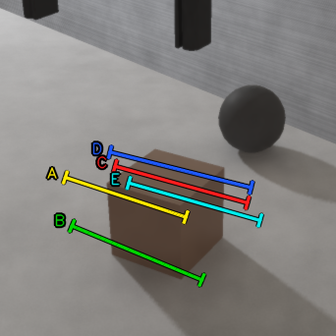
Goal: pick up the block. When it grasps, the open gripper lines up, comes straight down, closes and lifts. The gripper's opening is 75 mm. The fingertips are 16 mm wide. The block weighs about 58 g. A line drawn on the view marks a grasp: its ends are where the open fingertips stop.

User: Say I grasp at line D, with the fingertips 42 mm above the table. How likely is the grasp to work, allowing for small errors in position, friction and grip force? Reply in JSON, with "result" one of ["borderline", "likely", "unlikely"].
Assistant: {"result": "unlikely"}
